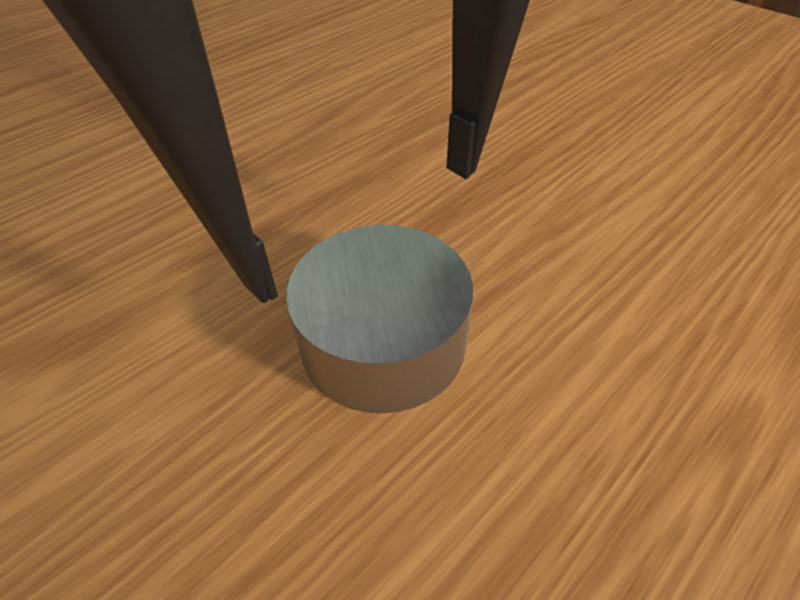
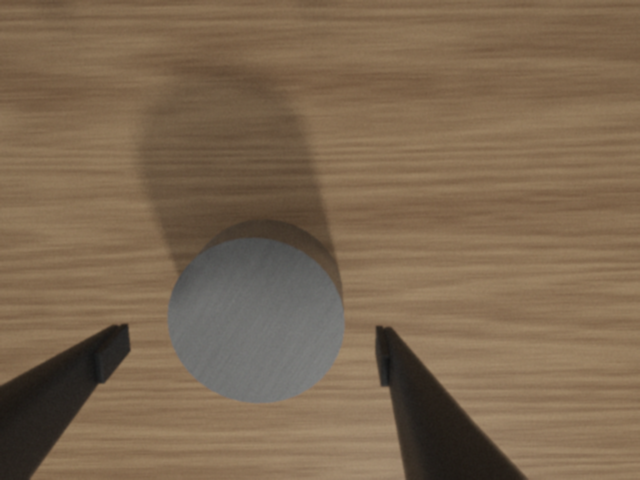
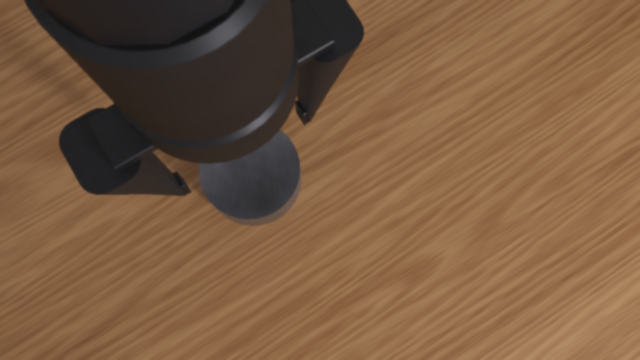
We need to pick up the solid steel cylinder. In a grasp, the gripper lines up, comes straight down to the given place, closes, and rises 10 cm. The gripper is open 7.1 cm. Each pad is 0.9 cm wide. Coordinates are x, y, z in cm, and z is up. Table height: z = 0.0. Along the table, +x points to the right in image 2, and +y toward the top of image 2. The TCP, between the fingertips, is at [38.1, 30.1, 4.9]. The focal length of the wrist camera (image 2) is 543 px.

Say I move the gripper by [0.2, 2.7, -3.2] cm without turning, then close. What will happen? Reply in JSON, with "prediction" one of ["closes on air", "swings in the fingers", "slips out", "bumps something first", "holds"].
{"prediction": "slips out"}
